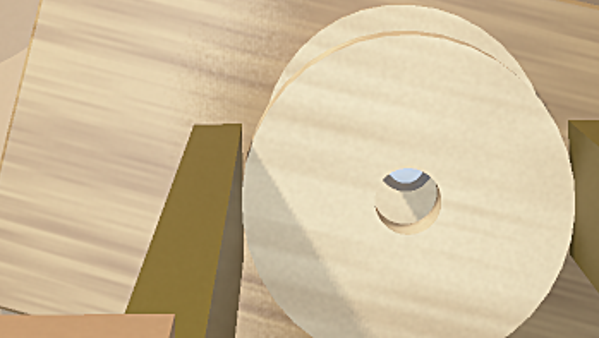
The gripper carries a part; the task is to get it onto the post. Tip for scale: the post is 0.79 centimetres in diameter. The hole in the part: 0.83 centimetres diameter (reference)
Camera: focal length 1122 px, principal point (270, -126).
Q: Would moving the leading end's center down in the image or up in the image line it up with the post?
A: up
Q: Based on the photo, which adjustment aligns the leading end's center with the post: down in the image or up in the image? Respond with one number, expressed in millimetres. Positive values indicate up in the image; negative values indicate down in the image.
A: 3
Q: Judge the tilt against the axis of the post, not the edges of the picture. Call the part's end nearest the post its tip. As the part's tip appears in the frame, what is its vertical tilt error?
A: Tip tilted up
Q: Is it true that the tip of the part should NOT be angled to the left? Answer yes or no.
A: yes
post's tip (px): (405, 163)
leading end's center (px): (404, 191)
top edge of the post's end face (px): (404, 144)
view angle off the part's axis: 16.7°
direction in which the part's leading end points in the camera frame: [0.01, 0.00, 1.00]
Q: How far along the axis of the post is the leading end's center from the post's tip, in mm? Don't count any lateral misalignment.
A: Hard to tell from nearly end-on: probably 2 to 19 mm. A look from the side would help.
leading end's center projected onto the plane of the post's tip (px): (403, 183)
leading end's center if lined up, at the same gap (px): (405, 170)
